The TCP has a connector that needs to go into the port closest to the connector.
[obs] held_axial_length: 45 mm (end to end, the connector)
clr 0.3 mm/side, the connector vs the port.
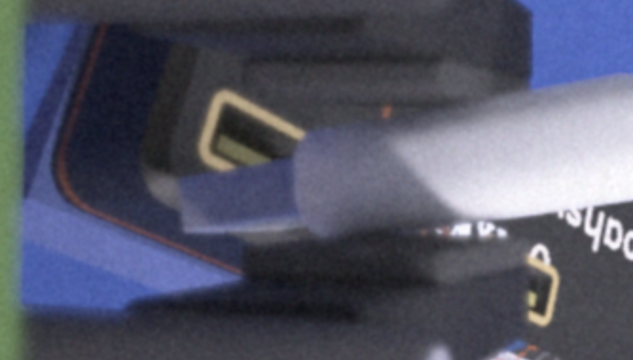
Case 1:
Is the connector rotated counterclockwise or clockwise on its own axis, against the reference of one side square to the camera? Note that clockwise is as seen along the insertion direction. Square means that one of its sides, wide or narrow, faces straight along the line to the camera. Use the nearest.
Clockwise
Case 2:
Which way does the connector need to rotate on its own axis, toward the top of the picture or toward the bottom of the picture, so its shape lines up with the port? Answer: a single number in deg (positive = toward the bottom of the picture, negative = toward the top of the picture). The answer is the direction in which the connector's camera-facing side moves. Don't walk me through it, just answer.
-21.6
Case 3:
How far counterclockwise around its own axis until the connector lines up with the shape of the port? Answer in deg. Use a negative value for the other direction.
-21.6
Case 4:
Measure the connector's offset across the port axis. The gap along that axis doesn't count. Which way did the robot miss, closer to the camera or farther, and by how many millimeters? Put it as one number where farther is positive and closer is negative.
-8.3 mm
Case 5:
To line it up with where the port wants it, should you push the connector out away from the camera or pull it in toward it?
Push out
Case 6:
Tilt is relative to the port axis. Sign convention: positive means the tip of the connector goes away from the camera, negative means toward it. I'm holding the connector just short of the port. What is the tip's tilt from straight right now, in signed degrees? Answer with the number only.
-10.7
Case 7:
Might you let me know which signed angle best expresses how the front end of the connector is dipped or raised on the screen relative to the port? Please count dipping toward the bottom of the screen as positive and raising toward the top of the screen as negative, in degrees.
+5.0°
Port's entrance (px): (268, 153)
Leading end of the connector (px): (229, 205)
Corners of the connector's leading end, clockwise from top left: (175, 177), (272, 180), (277, 230), (181, 233)
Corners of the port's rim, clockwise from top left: (222, 98), (325, 153), (311, 204), (206, 152)
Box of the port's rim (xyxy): [206, 98, 325, 204]
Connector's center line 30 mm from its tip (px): (541, 153)
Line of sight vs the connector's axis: 50.3°
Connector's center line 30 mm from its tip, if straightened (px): (503, 191)
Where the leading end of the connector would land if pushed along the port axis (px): (196, 207)
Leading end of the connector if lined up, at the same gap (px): (300, 150)
